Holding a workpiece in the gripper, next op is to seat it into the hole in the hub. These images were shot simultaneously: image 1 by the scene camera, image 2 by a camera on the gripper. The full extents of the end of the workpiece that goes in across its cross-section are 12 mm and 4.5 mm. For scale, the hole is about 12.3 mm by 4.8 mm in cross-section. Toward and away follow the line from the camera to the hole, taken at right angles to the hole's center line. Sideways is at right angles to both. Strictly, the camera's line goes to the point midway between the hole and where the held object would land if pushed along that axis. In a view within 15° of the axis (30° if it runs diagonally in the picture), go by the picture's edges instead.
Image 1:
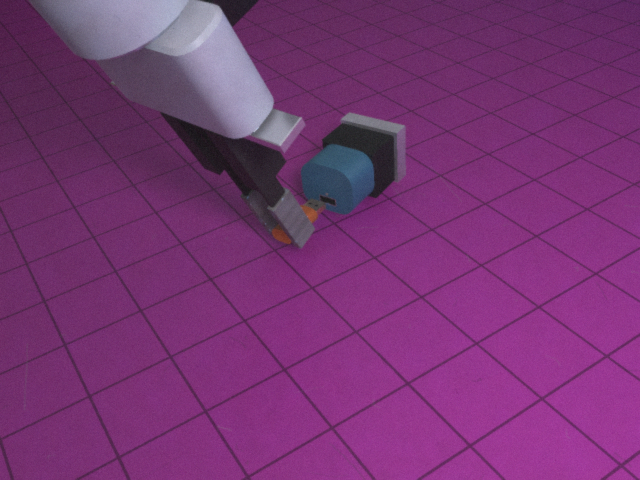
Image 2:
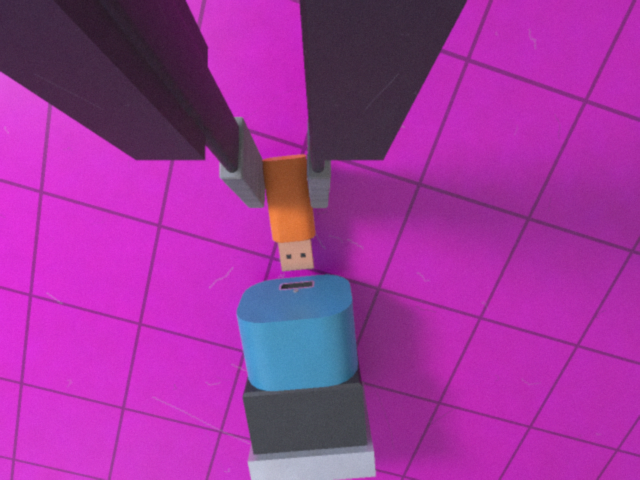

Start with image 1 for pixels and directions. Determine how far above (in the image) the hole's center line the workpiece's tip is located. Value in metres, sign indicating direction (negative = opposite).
+0.0029
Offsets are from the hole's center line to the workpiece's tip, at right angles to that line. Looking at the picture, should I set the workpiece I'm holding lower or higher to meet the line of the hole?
lower
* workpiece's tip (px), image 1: (318, 203)
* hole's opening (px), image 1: (327, 200)
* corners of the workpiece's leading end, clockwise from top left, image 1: (310, 197), (325, 202), (326, 208), (311, 203)
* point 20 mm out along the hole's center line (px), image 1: (311, 215)
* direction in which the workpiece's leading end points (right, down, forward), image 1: [0.56, -0.54, 0.62]
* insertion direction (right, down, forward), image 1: [0.56, -0.54, 0.62]
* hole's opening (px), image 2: (296, 285)
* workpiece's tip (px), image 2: (298, 267)
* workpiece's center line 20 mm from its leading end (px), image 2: (291, 217)
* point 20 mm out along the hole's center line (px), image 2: (290, 236)
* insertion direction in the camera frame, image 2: [0.10, 0.94, 0.32]
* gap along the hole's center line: 0.0083 m
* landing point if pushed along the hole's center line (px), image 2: (300, 287)
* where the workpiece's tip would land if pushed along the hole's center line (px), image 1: (325, 196)
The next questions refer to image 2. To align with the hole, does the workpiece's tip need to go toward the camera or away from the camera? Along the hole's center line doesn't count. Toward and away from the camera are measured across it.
away
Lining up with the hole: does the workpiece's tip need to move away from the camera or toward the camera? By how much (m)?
0.0027 m away
